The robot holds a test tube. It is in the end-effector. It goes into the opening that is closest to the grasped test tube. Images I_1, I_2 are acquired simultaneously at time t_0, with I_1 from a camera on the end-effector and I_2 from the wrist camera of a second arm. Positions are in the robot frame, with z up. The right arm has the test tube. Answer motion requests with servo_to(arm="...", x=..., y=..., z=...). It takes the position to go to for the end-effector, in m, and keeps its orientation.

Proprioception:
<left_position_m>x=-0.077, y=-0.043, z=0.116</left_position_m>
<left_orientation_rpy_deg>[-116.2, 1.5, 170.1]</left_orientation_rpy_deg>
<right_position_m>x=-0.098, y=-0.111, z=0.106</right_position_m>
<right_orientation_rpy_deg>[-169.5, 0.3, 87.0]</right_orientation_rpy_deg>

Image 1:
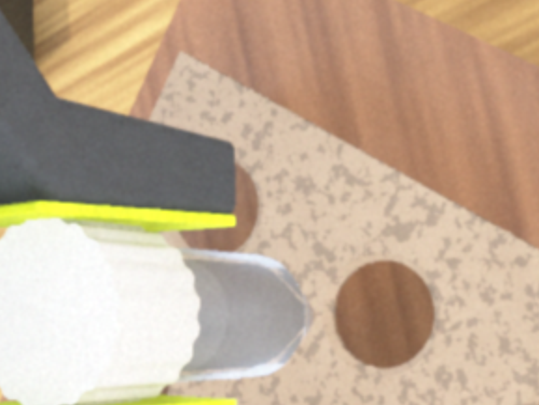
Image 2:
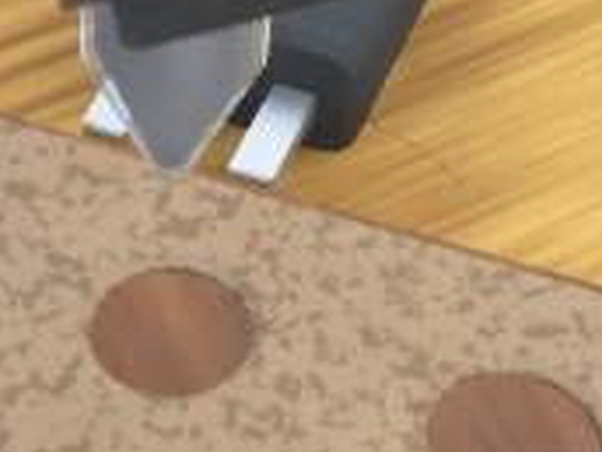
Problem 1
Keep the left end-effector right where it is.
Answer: servo_to(arm="left", x=-0.077, y=-0.043, z=0.116)
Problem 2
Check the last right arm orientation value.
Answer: [-169.5, 0.3, 87.0]
